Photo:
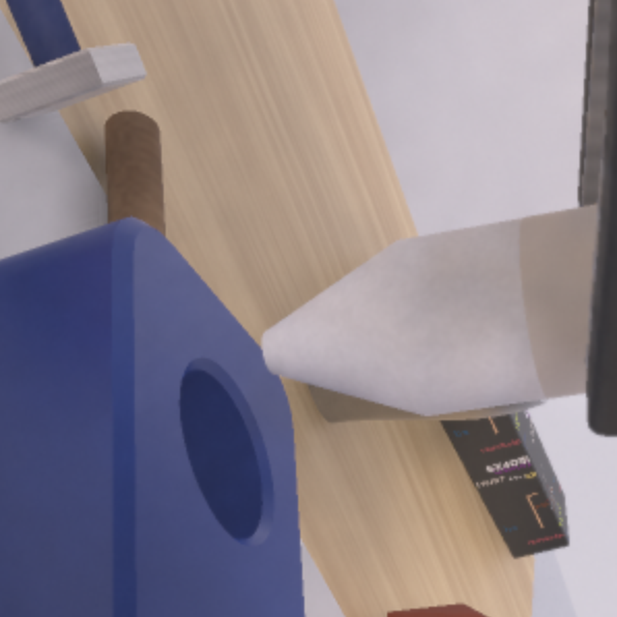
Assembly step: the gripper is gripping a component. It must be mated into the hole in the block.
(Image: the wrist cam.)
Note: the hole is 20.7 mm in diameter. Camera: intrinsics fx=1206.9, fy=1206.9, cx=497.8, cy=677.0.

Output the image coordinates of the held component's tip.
(270, 352)
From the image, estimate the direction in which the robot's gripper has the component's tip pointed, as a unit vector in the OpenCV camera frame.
[-0.98, 0.10, 0.20]
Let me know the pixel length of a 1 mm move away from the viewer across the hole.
3.3
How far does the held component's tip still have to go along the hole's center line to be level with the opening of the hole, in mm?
11.3 mm
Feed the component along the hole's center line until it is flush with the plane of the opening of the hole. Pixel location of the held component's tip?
(178, 379)
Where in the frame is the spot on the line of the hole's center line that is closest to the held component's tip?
(316, 429)
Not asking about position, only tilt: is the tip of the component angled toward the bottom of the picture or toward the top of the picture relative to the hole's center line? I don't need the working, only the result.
Up
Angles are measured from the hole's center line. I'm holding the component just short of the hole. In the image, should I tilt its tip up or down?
Down
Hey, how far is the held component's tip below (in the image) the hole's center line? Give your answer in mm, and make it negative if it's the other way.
-9.4
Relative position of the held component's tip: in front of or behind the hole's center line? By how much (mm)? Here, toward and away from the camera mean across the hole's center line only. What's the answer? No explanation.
7.3 mm in front
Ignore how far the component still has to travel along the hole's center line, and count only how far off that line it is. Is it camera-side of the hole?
Yes.
